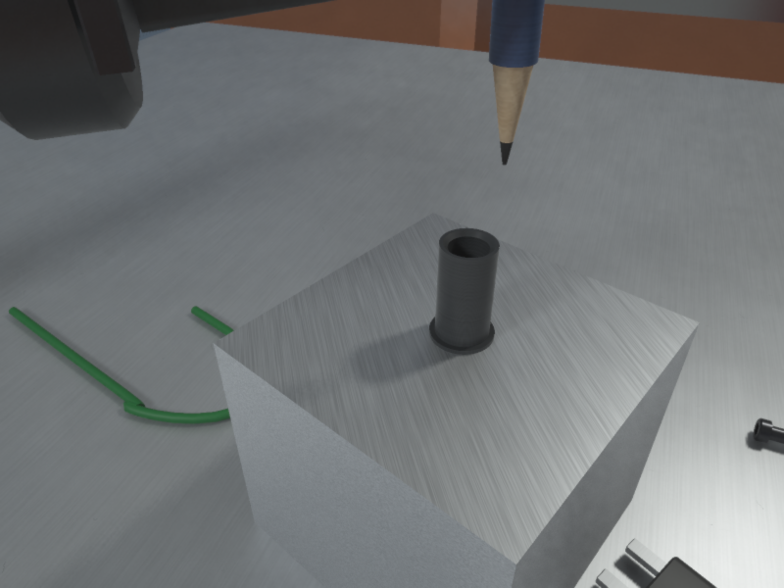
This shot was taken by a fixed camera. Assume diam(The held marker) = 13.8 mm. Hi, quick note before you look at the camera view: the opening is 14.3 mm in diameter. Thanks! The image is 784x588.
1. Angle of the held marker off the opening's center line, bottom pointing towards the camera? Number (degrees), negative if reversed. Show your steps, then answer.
Bottom at (504, 164)
30 mm back along its center line: (512, 66)
If it were straight, that would be at (515, 66)
The difference has a component of 0.2 px nearer to the camera
At about 1.04 px/mm, that's 0.2 / 1.04 = 0.2 mm
Its rear end leans asin(0.2 / 30) = 0° that way
=> 0
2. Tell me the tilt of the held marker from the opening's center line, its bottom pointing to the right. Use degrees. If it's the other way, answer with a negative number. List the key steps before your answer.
Bottom at (504, 164)
30 mm back along its center line: (512, 66)
If it were straight, that would be at (515, 66)
The difference has a component of 3.0 px to the left
At about 3.57 px/mm, that's 3.0 / 3.57 = 0.8 mm
Its rear end leans asin(0.8 / 30) = 2° that way, so its bottom points to the right
=> 2
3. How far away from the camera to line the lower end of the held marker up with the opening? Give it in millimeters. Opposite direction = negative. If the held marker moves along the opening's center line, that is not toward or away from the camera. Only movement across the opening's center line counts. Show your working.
Bottom at (504, 164), opening at (469, 243)
Gap along the axis ≈ 26.7 mm
Pushed straight in, it lands at (496, 237)
Its miss has a component of 8.2 px further from the camera
Scale that way ≈ 1.55 px/mm
Offset = 8.2 / 1.55 = 5.3 mm
=> -5.3
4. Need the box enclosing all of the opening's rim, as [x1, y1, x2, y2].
[447, 232, 490, 255]
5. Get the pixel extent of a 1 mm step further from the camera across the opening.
1.6
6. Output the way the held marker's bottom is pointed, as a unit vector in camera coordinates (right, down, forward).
[0.03, 0.80, 0.60]
